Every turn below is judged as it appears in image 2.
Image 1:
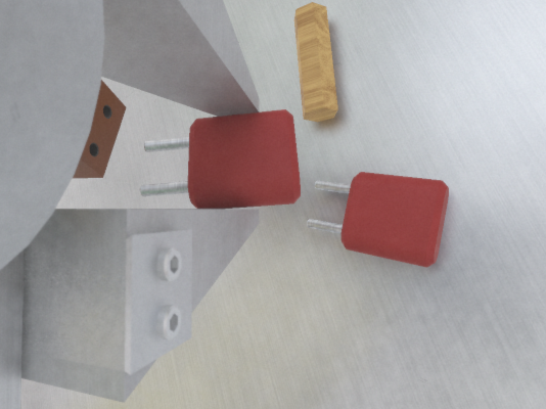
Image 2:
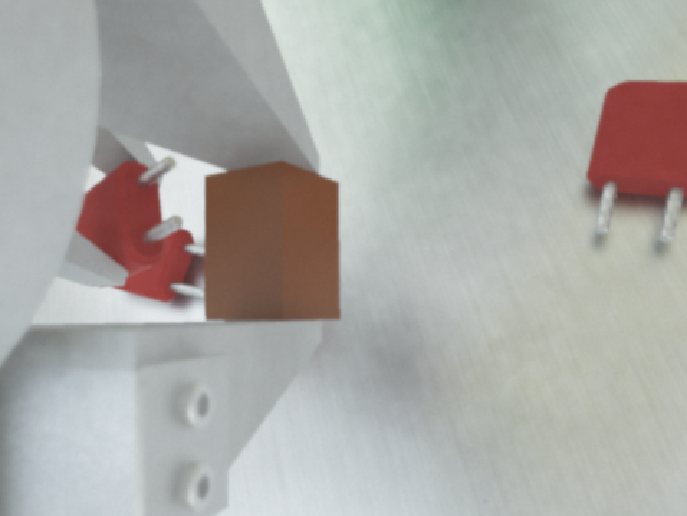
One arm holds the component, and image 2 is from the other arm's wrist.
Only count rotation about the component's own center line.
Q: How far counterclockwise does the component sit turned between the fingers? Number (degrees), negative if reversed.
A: 25
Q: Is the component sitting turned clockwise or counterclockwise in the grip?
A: counterclockwise
